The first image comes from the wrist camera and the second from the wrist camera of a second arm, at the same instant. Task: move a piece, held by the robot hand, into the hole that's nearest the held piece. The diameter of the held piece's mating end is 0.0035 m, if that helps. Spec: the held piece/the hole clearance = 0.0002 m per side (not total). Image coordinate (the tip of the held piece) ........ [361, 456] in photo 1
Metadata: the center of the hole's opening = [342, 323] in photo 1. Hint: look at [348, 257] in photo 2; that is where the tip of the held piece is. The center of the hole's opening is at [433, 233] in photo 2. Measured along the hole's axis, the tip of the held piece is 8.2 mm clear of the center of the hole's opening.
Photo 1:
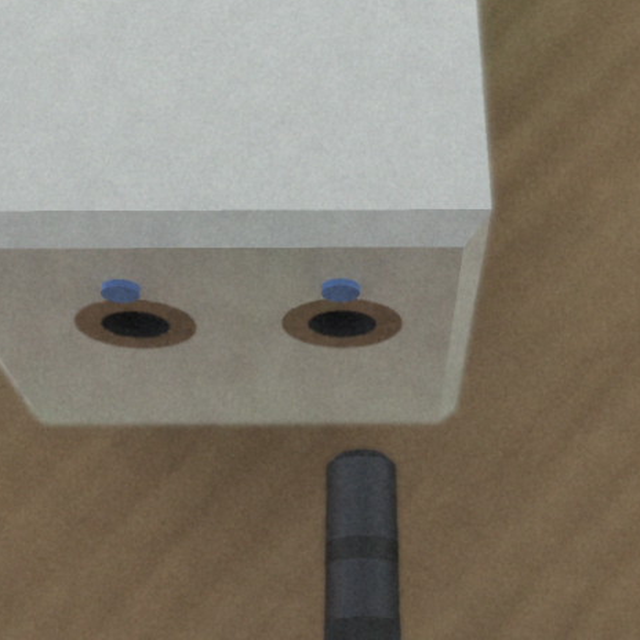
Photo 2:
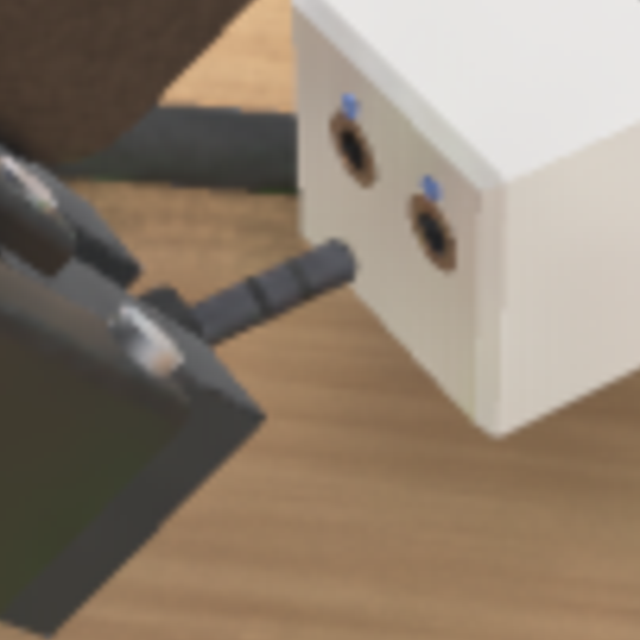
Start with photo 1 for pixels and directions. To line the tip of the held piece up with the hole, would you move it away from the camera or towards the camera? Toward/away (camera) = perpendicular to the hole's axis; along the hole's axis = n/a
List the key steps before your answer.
Photo 1: tip at [361, 456], hole at [342, 323]
Photo 2: tip at [348, 257], hole at [433, 233]
Let g be the gap along the axis, d the offset away from photo 1's camera, and s the offset to the right in photo 1
s ≈ 1.0 mm
In photo 1 it looks 6.5 mm out along the axis: 0.92 g + 0.4 d = 6.5
In photo 2 it looks -0.9 mm across the axis (down is positive): 0.64 d + 0.77 s = -0.9
Solving: g = 8.2 mm, d = -2.6 mm
Answer: Away
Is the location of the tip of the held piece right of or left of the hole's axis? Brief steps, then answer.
Tip at [361, 456], hole at [342, 323]
Gap along the axis ≈ 8.2 mm
Pushed straight in, it lands at [360, 303]
Its miss has a component of 18.7 px right
Scale that way ≈ 18.43 px/mm
Offset = 18.7 / 18.43 = 1.0 mm
Answer: Right
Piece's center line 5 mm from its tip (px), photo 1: [361, 562]
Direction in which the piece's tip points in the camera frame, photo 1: [-0.01, -0.84, 0.55]
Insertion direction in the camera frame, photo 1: [0.00, -0.83, 0.56]
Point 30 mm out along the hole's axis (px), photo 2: [85, 390]
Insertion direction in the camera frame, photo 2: [0.83, -0.41, 0.39]
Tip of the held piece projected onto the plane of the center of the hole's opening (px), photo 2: [441, 215]
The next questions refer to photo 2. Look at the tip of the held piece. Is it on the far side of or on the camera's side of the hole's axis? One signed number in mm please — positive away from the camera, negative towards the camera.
-2.7
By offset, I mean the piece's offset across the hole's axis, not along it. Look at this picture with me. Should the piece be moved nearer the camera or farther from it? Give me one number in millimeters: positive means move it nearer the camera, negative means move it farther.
-2.7 mm
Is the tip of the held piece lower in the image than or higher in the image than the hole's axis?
Higher
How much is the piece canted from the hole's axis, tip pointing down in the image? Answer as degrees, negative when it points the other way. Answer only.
-1
